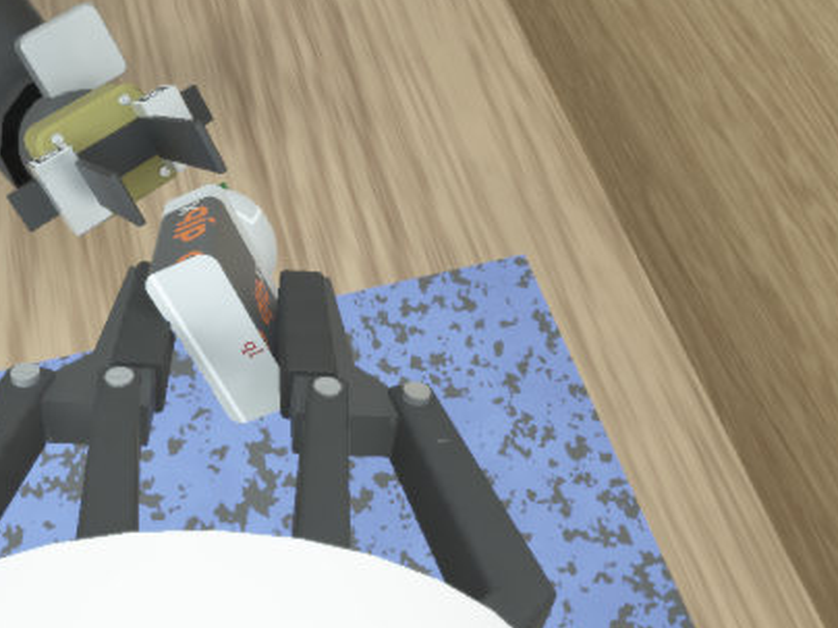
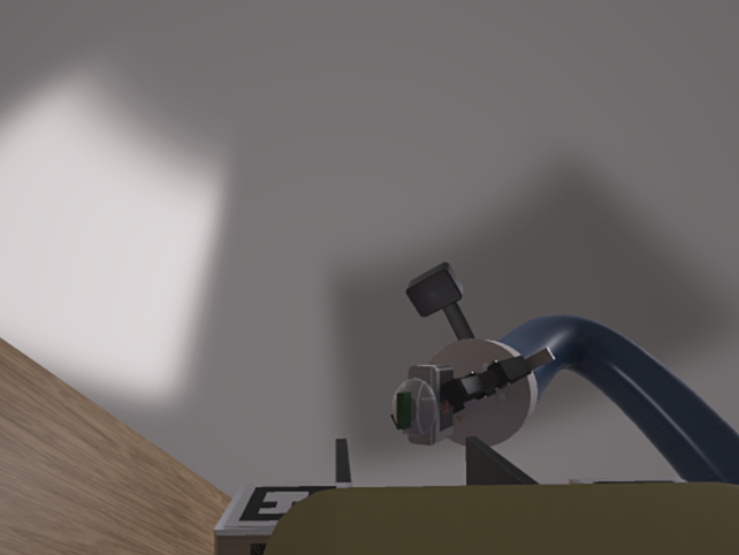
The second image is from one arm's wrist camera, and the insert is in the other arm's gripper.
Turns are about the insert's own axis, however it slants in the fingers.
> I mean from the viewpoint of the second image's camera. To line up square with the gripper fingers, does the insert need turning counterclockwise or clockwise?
Counterclockwise
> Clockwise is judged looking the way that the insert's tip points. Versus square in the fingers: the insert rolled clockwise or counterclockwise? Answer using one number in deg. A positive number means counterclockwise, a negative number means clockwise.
+29.3
